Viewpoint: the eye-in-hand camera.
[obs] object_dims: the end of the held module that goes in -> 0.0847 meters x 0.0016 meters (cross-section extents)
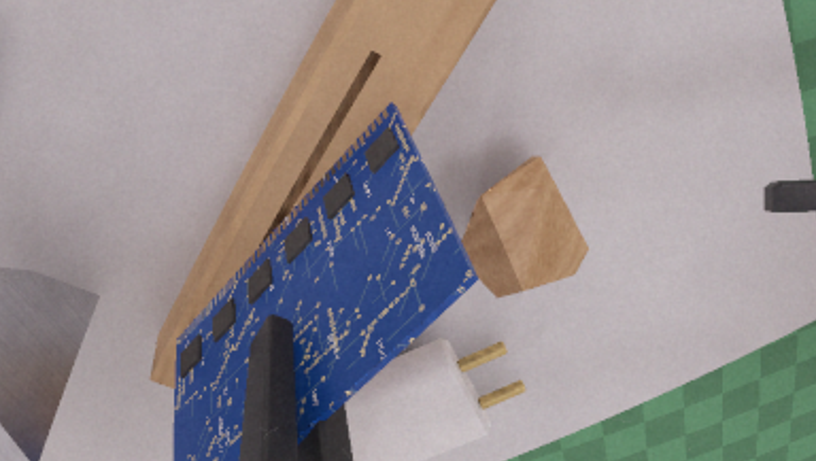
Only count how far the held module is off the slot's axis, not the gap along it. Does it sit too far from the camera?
Yes.

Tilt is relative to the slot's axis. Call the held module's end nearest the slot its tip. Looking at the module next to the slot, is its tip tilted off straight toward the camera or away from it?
Its tip is tilted off toward the camera.

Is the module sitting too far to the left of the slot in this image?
Yes

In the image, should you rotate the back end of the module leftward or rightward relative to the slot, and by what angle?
Leftward, 4°

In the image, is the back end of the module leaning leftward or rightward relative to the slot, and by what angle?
Rightward, 4°

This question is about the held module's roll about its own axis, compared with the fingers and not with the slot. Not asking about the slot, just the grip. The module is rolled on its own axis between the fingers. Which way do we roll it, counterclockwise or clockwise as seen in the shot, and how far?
Counterclockwise, 12°

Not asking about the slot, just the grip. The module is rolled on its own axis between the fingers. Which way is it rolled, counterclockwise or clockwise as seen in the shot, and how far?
Clockwise, 12°

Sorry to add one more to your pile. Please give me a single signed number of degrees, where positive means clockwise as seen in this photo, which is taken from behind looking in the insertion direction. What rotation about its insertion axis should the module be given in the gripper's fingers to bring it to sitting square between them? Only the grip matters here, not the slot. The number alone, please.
-12

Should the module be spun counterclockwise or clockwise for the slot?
Counterclockwise

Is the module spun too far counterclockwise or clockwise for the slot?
Clockwise
